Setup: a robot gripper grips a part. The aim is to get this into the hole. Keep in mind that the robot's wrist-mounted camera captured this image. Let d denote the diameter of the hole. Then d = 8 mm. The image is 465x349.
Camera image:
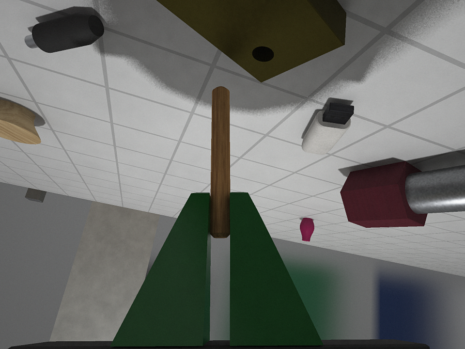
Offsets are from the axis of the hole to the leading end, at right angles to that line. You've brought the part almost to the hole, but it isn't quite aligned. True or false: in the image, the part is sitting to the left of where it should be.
True
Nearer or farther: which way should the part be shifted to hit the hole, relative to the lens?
Nearer
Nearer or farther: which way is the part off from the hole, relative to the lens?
Farther
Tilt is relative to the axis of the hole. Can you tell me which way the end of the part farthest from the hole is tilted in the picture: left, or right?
Right
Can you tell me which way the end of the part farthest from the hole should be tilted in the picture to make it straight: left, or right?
Left
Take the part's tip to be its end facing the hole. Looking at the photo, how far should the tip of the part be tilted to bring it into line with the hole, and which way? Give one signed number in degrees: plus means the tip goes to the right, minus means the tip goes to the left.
9°
